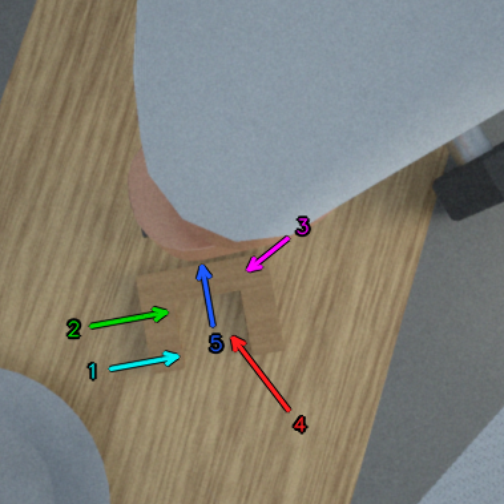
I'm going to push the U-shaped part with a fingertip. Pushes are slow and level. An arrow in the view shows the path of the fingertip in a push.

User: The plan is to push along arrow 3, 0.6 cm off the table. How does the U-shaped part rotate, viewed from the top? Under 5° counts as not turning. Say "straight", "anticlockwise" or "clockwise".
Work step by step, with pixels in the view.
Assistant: The push goes from (287, 238) to (249, 269).
In the view, it goes mostly left.
The center of mass is at (208, 304).
The push's line passes through the center of mass.
Pushing left, through the center of mass, slides it with almost no turn.
Answer: straight
